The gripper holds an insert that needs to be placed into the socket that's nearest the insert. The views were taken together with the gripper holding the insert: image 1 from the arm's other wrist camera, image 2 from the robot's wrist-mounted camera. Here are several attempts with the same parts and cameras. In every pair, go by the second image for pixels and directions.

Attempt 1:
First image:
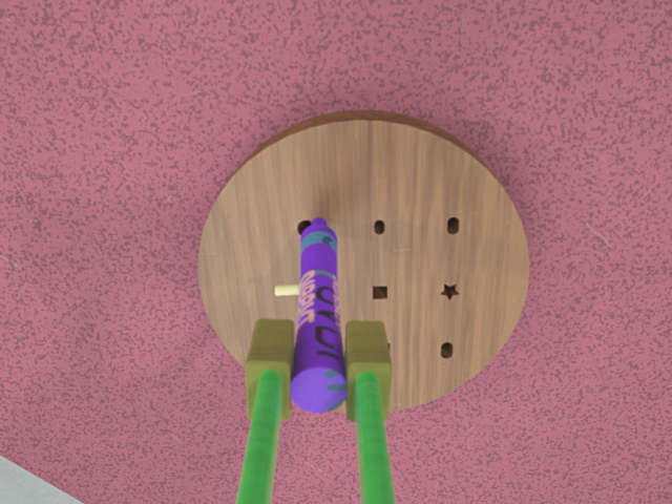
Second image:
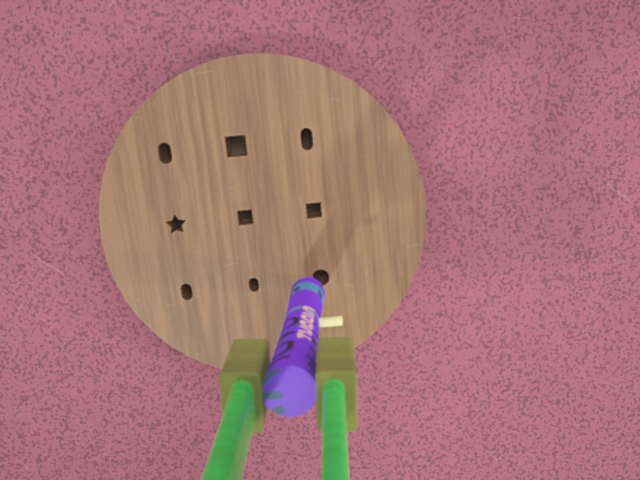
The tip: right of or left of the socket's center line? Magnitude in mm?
Left, 4.2 mm
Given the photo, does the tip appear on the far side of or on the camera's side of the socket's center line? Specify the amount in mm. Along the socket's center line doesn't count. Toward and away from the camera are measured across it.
Far side, 1.6 mm
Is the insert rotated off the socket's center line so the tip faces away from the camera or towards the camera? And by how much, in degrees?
Away, 1°
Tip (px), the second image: (309, 283)

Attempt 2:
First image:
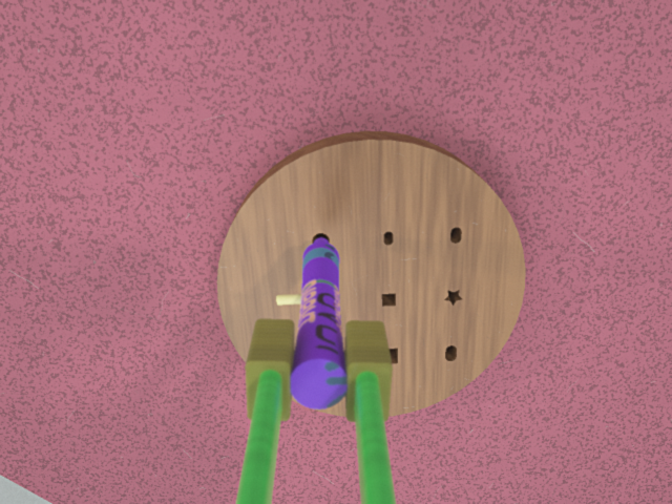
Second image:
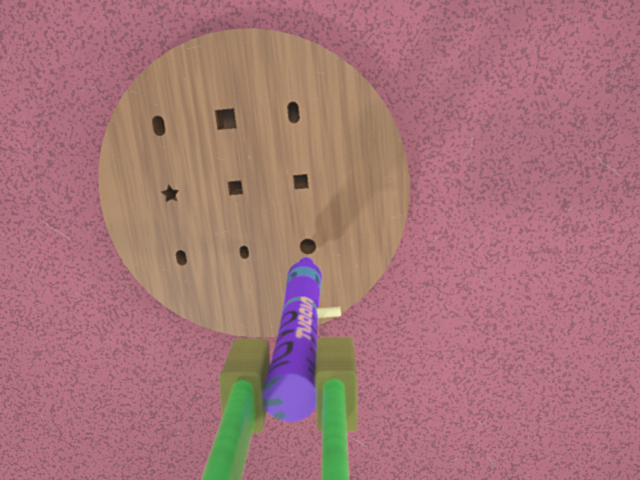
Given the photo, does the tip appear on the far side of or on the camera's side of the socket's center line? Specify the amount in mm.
Far side, 3.1 mm
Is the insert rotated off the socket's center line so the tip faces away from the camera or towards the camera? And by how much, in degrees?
Towards, 2°
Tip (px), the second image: (306, 264)

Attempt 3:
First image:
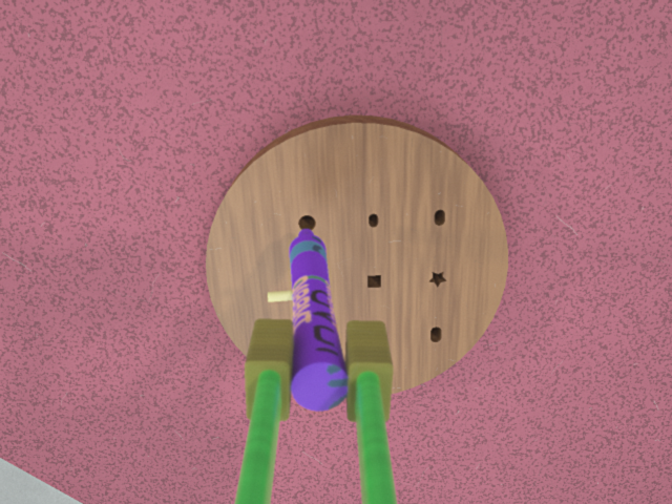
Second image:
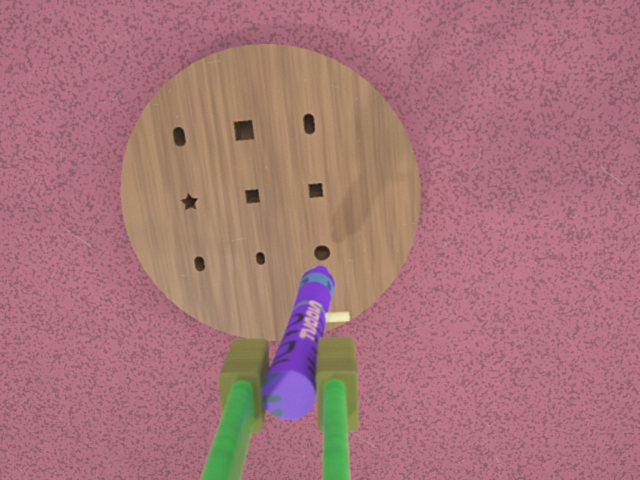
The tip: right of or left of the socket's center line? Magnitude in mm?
Left, 0.1 mm
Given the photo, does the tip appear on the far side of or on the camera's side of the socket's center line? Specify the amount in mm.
Far side, 2.0 mm
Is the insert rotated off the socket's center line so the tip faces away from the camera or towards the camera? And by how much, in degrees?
0°
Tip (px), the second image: (320, 272)

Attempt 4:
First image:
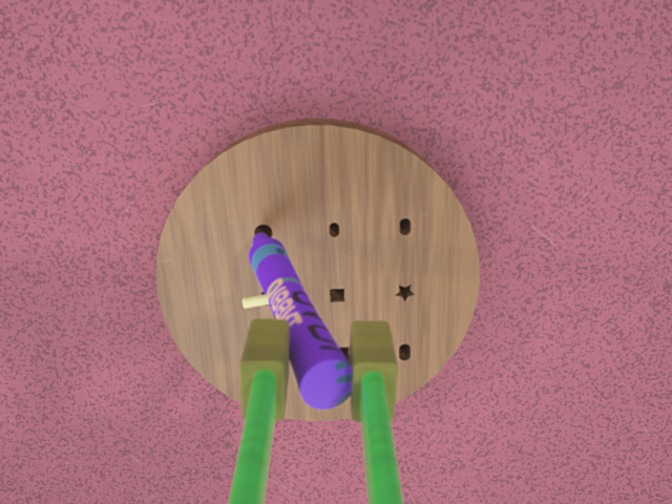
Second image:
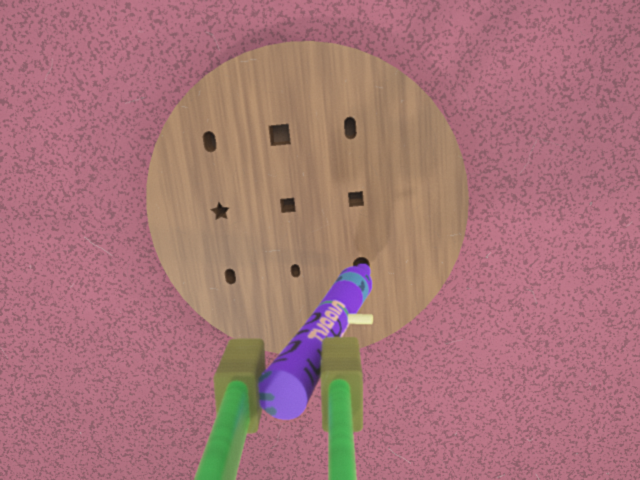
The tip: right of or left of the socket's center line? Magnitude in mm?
Right, 0.3 mm
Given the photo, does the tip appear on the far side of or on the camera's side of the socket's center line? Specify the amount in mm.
Camera's side, 0.2 mm
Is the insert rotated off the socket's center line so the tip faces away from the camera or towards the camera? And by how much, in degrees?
Away, 3°
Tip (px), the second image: (363, 270)
